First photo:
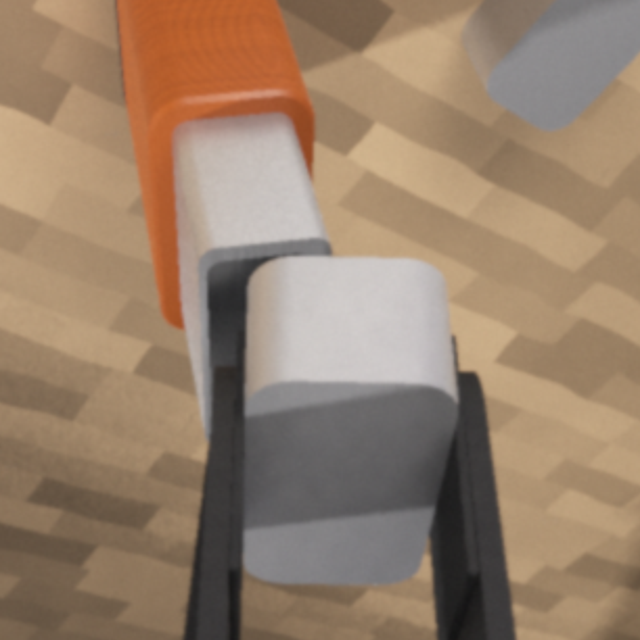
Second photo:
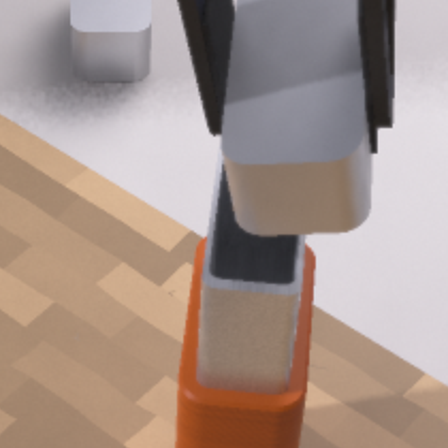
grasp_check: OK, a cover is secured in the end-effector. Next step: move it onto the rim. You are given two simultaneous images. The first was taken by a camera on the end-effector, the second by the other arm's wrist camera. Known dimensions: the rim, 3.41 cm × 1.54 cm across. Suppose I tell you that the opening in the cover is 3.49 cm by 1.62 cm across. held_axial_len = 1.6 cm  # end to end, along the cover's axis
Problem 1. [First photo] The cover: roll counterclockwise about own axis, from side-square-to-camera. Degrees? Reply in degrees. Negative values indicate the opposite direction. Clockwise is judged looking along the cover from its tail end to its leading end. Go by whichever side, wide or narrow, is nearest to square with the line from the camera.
-4.7
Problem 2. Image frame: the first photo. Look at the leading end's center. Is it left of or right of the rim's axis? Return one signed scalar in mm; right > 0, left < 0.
7.6
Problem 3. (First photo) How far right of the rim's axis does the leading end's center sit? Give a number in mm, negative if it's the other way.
7.6
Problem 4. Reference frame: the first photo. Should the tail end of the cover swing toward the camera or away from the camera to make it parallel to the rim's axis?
Toward
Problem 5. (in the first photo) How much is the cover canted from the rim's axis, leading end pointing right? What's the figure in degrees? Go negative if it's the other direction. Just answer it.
11.3
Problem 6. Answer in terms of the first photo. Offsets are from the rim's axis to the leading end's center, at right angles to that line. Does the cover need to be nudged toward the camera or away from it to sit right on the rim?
Away from it
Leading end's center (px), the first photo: [337, 375]
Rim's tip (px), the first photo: [264, 350]
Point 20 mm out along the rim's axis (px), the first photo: [294, 475]
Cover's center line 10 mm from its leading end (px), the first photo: [339, 448]
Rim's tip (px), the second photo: [258, 213]
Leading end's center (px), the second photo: [307, 139]
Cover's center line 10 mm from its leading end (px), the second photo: [301, 94]
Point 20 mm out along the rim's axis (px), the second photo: [267, 119]
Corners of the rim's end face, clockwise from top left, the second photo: [220, 138], [312, 146], [301, 296], [200, 286]
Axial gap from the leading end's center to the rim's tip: 11.3 mm
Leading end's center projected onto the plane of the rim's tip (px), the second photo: [301, 191]
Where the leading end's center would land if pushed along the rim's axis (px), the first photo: [318, 308]
